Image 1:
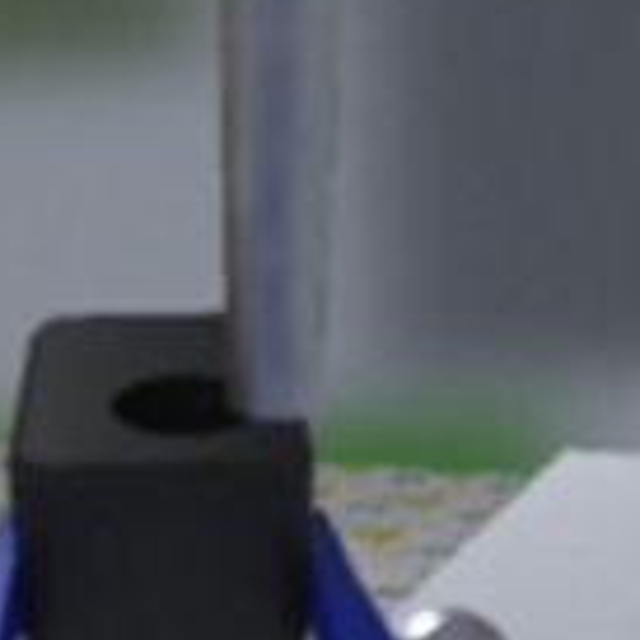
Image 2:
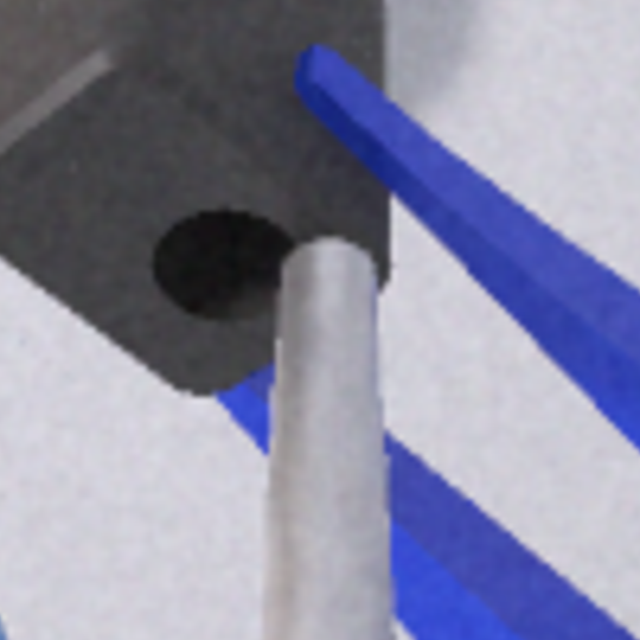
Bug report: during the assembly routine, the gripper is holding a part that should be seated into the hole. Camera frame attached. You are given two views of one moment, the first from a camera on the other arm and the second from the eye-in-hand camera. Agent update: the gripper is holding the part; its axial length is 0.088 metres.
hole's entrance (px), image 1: (183, 404)
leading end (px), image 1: (274, 398)
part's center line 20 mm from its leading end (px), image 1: (277, 184)
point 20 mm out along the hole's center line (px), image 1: (181, 200)
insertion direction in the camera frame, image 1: [-0.01, 0.90, 0.44]
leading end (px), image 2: (328, 276)
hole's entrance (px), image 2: (227, 267)
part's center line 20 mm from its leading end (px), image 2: (327, 435)
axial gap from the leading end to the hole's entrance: 2.9 mm
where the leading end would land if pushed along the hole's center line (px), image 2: (328, 255)
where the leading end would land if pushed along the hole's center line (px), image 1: (273, 426)

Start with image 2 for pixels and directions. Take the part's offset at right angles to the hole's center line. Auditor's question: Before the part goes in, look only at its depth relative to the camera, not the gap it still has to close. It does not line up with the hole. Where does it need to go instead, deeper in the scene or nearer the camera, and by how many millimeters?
Deeper in the scene, 1.9 mm

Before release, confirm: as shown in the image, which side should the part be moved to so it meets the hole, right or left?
Left

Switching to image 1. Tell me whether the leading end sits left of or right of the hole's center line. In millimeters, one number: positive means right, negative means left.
+8.3

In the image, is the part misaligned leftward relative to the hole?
No
